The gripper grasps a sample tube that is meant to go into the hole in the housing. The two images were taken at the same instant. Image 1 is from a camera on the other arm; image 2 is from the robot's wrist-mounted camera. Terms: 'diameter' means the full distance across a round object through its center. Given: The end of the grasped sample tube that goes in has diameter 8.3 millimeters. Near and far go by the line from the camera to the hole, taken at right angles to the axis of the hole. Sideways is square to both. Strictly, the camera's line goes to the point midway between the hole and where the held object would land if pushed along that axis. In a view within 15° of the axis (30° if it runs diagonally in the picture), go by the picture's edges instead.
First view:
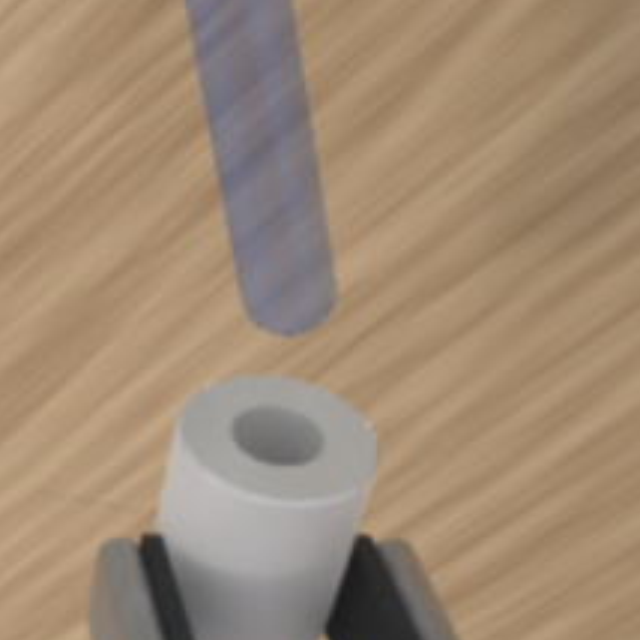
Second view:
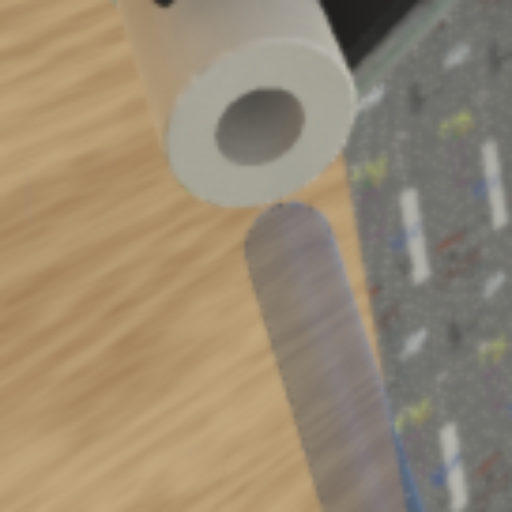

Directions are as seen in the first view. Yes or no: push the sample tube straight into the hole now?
No. Tilt the sample tube's back end 20° right and 6° to the near side, pivoting on its leading end. Shift the sample tube 1 mm right and 1 mm to the near side. Then guide it straight in.

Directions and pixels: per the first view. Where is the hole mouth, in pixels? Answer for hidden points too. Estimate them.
(277, 435)

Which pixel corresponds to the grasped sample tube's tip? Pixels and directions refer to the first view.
(294, 329)

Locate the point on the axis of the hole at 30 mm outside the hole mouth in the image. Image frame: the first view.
(347, 176)

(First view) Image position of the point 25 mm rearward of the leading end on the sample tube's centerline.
(251, 80)

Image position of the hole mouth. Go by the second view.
(259, 127)

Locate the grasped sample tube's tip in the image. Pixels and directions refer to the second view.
(277, 211)

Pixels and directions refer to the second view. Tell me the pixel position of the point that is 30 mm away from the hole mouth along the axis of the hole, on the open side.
(328, 312)

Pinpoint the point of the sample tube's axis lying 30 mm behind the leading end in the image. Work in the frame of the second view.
(363, 482)

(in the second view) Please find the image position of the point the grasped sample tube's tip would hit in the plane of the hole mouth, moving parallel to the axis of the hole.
(251, 141)

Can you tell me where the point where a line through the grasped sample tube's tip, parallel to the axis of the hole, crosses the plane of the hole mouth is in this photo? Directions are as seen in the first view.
(269, 424)
